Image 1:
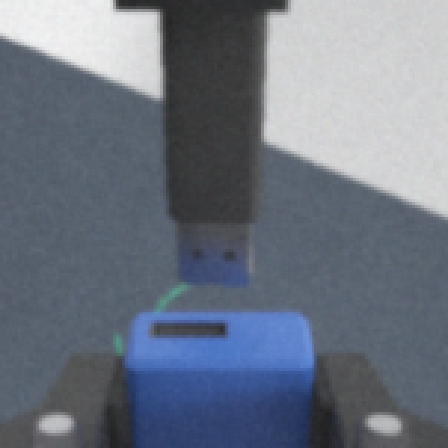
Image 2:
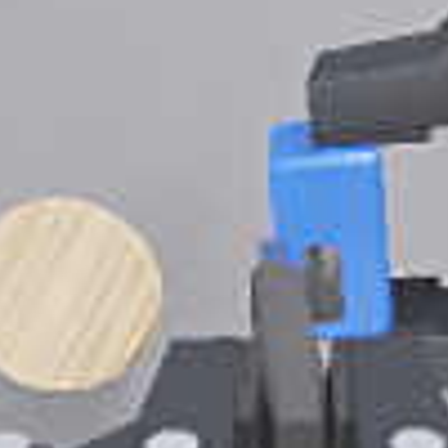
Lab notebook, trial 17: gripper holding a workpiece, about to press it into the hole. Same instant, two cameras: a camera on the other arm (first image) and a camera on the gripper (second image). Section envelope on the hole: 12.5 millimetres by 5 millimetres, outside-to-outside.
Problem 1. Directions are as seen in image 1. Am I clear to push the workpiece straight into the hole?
Not yet. Tilt the workpiece's back end 4° away from the viewer, pivoting on its tip. Twist it 5° anticlockwise, as seen from its back end. Shift the workpiece 4.5 mm to the left and 7.3 mm toward the viewer. Then push it straight in.

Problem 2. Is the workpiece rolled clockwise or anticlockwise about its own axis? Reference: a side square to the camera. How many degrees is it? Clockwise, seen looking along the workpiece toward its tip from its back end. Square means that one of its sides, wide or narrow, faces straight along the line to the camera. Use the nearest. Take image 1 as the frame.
clockwise, 5°
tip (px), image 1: (215, 279)
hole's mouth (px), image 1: (189, 330)
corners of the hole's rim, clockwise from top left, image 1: (152, 322), (226, 322), (227, 337), (150, 337)
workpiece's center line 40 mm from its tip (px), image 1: (214, 20)
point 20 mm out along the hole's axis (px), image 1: (186, 213)
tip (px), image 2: (273, 277)
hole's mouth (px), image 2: (324, 284)
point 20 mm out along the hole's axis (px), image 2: (328, 340)
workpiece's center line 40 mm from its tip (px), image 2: (291, 403)
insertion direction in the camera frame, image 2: [0.02, -0.48, 0.88]
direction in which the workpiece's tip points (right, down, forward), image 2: [-0.05, -0.47, 0.88]
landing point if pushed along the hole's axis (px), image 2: (274, 263)
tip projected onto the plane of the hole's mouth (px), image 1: (215, 308)

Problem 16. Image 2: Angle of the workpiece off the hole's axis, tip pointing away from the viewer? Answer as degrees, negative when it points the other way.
0
